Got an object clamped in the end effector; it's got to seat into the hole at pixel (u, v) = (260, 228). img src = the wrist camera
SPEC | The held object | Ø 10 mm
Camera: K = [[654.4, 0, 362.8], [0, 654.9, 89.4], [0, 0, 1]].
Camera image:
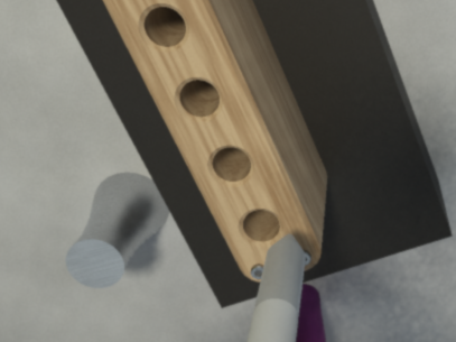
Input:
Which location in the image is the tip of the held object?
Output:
(289, 237)
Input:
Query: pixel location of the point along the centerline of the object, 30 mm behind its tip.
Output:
(276, 313)
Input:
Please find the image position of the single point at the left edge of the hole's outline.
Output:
(242, 224)
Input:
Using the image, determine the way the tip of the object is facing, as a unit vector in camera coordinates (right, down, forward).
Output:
[-0.01, -0.35, 0.94]
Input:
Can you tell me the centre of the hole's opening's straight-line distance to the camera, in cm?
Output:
19.2 cm
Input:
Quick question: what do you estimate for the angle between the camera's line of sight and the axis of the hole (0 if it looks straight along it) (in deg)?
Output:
33°
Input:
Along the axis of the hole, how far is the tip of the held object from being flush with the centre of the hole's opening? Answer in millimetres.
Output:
10.8 mm
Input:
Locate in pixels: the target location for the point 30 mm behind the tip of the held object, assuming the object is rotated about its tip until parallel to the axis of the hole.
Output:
(276, 313)
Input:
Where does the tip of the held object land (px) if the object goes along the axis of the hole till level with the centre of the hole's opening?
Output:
(292, 216)
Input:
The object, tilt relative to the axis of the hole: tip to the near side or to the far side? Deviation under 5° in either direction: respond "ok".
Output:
ok
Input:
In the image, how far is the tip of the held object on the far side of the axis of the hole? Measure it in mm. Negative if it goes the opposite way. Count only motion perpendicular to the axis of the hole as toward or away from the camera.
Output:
-5.6
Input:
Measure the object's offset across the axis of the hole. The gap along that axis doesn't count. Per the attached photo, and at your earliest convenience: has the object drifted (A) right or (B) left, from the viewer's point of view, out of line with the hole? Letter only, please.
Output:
A
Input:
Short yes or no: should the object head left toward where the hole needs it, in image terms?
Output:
Yes
